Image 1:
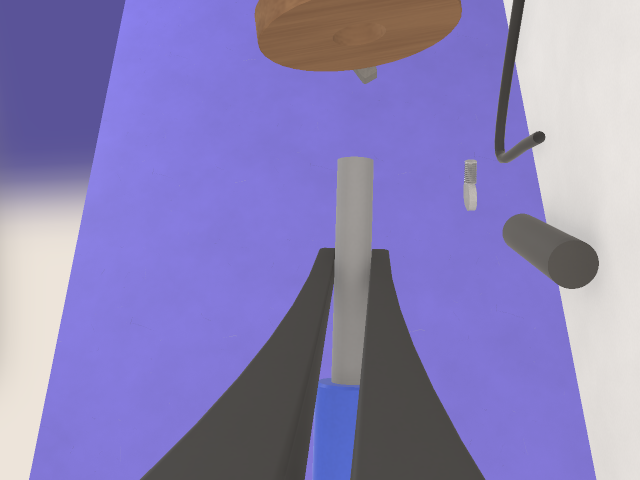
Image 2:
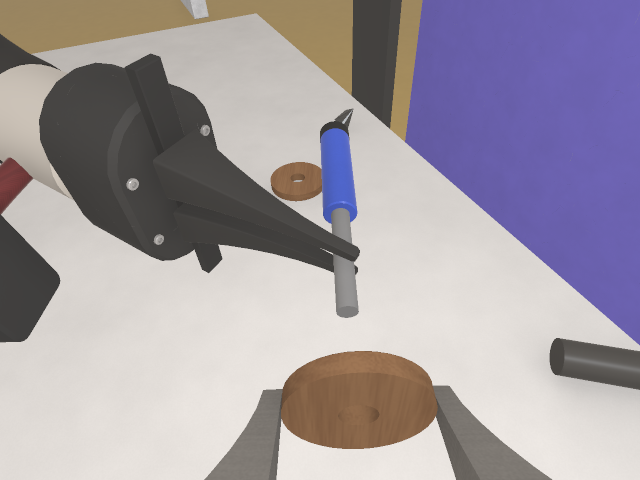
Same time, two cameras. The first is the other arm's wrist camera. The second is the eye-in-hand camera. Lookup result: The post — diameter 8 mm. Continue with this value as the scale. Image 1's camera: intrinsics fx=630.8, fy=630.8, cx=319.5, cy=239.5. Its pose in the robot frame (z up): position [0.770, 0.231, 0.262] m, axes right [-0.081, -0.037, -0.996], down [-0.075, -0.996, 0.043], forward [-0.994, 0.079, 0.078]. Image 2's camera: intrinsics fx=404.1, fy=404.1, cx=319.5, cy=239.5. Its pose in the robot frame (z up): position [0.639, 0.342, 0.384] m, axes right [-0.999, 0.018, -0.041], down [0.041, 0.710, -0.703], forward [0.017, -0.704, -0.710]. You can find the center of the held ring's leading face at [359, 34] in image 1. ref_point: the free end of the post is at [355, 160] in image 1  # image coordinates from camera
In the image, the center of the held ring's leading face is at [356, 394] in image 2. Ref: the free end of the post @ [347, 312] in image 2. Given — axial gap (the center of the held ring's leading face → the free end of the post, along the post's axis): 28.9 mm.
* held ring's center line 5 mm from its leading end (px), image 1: [356, 13]
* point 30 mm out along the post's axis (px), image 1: [359, 28]
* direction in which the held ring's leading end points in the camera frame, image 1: [0.13, 0.99, -0.08]
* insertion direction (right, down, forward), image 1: [-0.03, 1.00, -0.07]
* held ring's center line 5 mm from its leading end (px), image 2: [358, 409]
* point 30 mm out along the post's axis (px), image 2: [353, 397]
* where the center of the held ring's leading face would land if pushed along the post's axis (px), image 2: [350, 312]
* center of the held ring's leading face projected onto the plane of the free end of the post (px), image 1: [356, 161]

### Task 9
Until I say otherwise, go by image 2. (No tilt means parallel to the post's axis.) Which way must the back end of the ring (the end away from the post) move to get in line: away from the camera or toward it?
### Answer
Away from the camera

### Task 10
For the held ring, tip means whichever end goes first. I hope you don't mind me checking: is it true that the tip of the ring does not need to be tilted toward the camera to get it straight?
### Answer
No

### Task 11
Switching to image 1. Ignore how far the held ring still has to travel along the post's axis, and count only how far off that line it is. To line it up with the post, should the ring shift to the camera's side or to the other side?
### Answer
the camera's side
